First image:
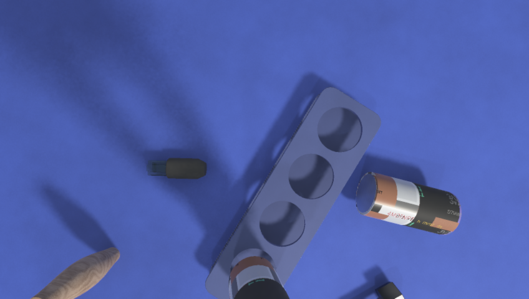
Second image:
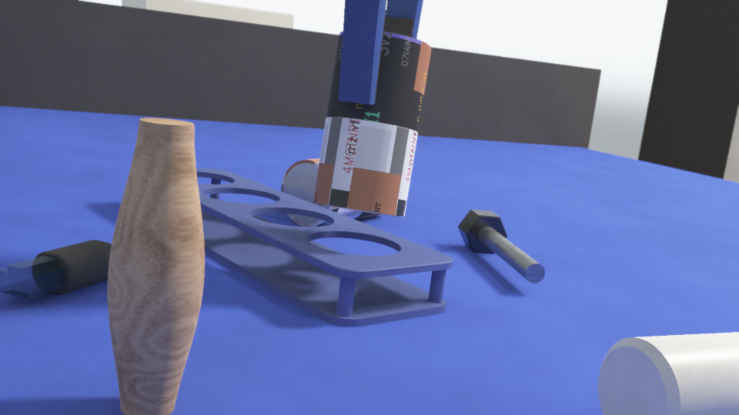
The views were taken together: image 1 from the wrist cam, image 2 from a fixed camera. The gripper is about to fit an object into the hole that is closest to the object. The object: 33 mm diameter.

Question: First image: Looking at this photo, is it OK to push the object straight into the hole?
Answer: No. Swing the object's back end 10.0° left, pivoting on its leading end. Then push it straight in.
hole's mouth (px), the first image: [253, 271]
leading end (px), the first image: [252, 280]
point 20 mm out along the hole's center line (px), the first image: [252, 286]
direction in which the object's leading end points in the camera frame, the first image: [-0.19, 0.03, 0.98]
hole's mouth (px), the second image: [354, 242]
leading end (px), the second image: [358, 210]
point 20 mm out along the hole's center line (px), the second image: [360, 188]
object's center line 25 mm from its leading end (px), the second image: [369, 140]
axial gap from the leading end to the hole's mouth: 12 mm
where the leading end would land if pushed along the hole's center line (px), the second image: [354, 242]
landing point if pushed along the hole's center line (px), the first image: [253, 271]
